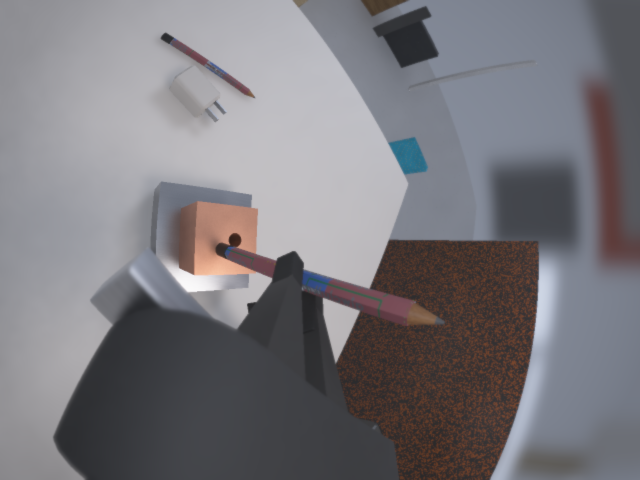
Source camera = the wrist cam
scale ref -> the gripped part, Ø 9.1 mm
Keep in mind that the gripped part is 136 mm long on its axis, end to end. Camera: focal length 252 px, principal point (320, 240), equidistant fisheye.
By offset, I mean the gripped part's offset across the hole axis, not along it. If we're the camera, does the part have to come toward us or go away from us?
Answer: away from us
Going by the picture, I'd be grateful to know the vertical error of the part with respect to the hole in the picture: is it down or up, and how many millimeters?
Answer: Down, 7 mm
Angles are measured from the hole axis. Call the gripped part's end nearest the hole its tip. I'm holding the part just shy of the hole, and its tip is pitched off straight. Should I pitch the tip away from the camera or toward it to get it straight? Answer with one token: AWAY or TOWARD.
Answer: AWAY
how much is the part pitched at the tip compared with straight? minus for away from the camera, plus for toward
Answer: +6°
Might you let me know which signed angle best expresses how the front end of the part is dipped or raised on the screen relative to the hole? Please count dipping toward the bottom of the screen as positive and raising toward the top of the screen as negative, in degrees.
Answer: -8°
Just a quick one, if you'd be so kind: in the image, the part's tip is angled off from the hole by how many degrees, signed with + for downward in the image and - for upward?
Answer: -8°
